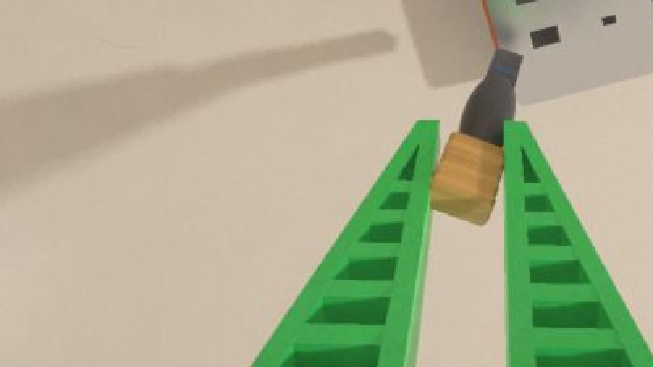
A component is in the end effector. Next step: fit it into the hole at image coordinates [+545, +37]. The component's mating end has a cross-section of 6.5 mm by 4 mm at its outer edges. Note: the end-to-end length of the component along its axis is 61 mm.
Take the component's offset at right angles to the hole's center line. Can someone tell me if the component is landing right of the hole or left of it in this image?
It's landing left of it.

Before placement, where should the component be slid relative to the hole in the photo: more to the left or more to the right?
It should be slid more to the right.

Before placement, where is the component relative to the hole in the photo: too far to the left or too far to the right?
It's too far to the left.

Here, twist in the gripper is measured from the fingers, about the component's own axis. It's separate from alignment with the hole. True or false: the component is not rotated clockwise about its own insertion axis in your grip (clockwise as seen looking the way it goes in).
False

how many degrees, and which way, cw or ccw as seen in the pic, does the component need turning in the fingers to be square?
16° ccw

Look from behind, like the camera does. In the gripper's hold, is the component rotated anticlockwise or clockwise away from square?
It's rotated clockwise by 16 degrees.

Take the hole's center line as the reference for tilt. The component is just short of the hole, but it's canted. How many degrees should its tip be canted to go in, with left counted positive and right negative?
+11°

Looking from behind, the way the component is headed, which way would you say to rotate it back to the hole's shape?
Counterclockwise.

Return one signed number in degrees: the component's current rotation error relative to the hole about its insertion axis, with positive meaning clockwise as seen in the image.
33
